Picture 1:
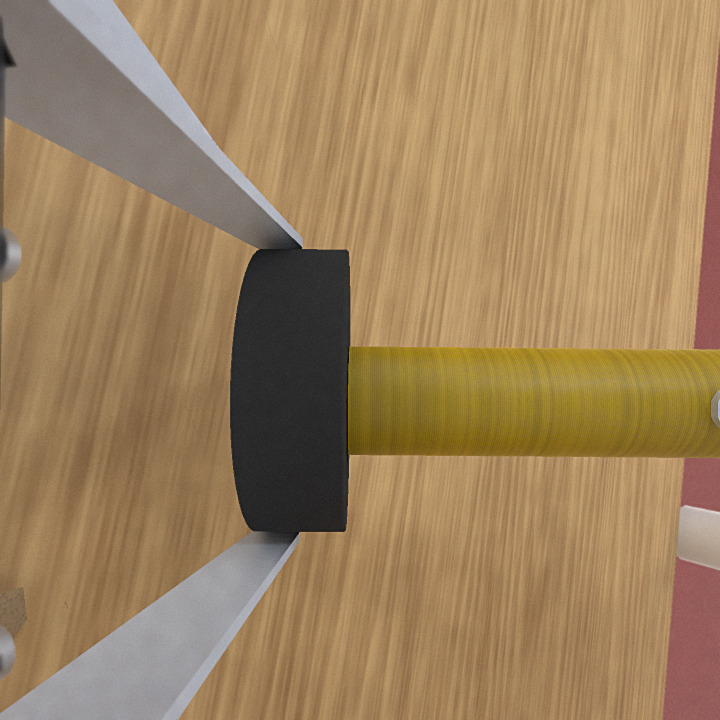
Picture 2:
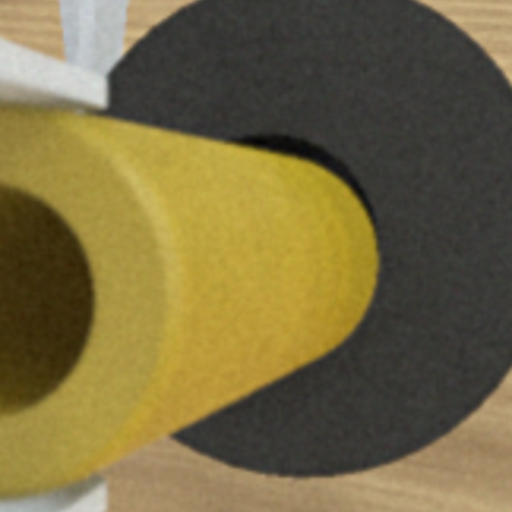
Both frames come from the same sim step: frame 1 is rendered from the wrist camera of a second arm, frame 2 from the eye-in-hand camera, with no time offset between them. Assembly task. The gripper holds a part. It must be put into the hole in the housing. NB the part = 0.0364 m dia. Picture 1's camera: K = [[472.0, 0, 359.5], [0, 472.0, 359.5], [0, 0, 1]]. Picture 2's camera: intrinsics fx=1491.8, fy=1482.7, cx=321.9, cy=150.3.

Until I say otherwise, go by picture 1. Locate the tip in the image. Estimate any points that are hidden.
(349, 400)

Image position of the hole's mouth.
(348, 404)

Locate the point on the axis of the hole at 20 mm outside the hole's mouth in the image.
(408, 404)

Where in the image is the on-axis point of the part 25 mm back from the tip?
(423, 400)

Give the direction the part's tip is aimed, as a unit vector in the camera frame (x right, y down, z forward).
[-1.00, -0.01, 0.00]

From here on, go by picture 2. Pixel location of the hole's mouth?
(267, 244)

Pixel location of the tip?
(273, 261)

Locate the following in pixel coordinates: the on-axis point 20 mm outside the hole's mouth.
(241, 247)

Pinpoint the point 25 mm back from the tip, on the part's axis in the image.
(240, 265)

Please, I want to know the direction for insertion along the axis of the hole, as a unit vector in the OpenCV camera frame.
[0.17, 0.04, 0.98]

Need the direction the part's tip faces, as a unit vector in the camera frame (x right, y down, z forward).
[0.17, 0.05, 0.98]

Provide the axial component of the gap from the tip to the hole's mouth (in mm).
0.4

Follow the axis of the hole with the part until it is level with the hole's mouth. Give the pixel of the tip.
(273, 261)

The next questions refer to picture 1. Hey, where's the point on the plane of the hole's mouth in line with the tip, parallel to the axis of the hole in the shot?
(348, 400)

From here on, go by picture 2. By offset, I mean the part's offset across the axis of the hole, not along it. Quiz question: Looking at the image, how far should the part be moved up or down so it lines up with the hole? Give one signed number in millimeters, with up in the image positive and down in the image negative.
+2.9 mm

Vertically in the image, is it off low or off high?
Low

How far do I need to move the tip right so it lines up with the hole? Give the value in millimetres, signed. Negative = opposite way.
-1.1

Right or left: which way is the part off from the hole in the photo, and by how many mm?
Right, 1.1 mm
